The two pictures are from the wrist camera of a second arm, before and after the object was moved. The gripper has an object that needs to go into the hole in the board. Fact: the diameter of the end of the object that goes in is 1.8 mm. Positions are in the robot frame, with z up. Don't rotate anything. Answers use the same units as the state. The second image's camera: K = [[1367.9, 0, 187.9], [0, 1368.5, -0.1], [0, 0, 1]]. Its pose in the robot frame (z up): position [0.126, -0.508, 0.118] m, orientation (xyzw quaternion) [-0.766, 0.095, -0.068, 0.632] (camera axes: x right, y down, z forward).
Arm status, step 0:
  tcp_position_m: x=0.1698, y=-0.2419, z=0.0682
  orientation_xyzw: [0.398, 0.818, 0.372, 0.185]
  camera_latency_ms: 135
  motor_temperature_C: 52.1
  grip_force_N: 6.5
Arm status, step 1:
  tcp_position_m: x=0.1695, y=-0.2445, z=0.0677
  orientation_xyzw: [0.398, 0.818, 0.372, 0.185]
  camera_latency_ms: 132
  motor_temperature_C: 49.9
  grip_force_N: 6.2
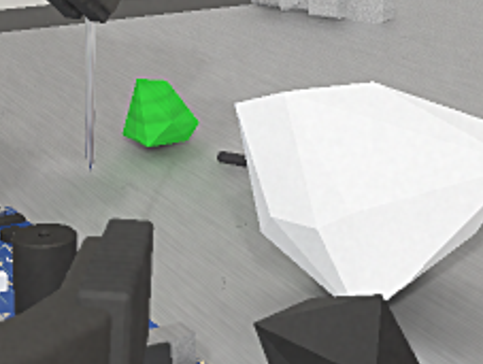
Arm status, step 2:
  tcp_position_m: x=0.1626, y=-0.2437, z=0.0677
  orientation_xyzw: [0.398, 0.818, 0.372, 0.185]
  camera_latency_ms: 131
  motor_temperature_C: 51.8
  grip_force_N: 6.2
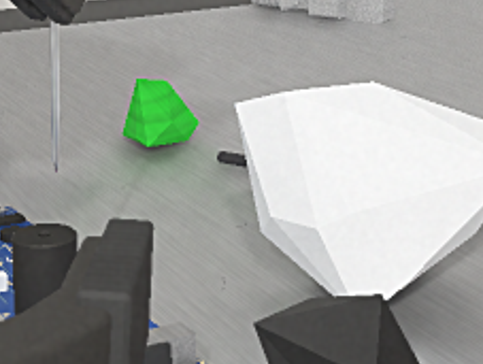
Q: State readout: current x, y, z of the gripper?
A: x=0.1626, y=-0.2437, z=0.0677
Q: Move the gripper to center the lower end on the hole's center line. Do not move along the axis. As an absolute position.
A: x=0.1593, y=-0.2472, z=0.0677
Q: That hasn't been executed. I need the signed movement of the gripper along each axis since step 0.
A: x=-0.0072, y=-0.0018, z=-0.0005
